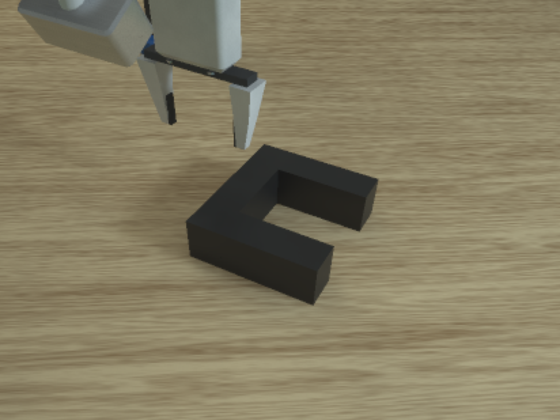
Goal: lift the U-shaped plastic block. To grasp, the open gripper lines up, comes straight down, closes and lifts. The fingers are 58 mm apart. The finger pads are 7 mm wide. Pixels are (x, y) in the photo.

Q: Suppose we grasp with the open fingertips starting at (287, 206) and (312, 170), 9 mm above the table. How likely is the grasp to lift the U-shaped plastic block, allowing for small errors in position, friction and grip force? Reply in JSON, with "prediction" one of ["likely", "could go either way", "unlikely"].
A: {"prediction": "likely"}
